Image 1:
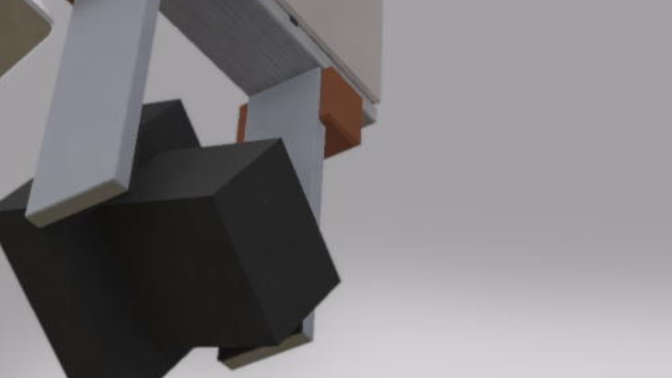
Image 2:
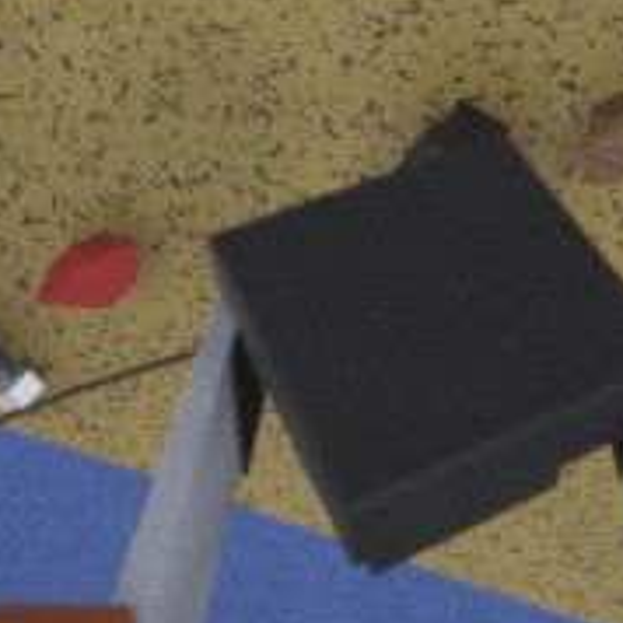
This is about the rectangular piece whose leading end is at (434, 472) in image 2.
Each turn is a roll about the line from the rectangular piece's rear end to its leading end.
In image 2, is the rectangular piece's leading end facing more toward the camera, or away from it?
Away
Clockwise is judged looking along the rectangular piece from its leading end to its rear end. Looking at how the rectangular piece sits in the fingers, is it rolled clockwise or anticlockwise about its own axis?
Clockwise
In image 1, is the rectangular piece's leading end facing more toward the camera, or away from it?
Toward
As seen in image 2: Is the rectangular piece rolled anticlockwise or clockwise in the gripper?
Anticlockwise
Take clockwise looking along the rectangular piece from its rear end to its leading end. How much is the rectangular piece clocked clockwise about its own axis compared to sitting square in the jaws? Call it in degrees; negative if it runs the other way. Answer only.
-28.2
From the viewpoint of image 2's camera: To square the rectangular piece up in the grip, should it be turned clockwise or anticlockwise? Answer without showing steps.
Clockwise
